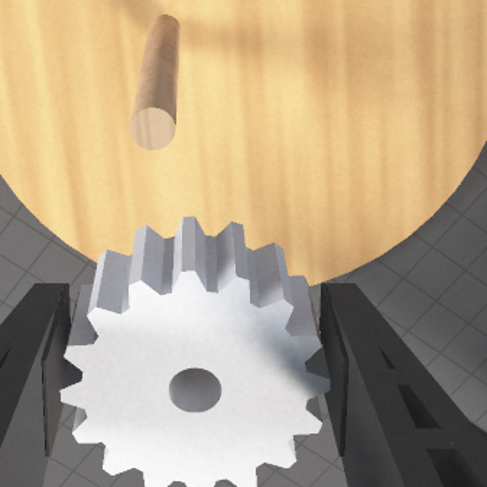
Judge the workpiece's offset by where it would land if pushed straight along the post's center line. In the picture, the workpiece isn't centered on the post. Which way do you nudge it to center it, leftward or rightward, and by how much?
Leftward, 8 mm
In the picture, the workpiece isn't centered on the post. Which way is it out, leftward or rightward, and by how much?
Rightward, 8 mm
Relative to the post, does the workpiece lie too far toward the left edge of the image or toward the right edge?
It lies too far toward the right edge.
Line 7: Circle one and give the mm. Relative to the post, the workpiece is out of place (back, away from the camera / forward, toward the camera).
Back, away from the camera, 27 mm
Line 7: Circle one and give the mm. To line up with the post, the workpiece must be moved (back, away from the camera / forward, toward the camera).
Forward, toward the camera, 27 mm
